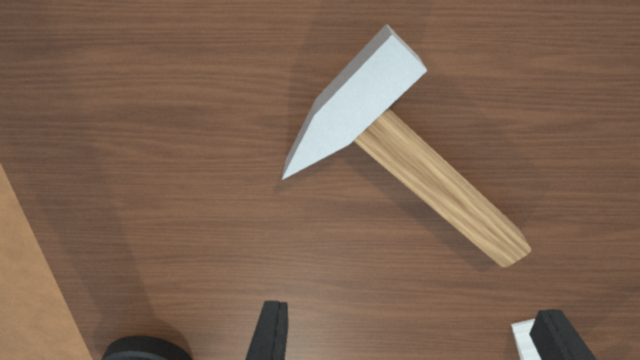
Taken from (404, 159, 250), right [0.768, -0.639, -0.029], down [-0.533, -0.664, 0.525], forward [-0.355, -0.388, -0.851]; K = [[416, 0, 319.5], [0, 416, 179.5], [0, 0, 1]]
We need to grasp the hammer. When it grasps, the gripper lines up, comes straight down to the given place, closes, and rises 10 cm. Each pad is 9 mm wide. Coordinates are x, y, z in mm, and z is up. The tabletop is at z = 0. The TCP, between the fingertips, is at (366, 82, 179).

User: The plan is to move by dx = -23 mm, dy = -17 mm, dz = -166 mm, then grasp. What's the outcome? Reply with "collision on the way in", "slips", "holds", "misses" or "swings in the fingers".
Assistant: collision on the way in

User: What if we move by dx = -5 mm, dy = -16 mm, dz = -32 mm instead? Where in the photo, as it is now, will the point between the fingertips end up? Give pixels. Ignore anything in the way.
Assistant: (409, 273)

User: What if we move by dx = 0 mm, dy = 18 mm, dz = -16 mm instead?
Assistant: (364, 233)
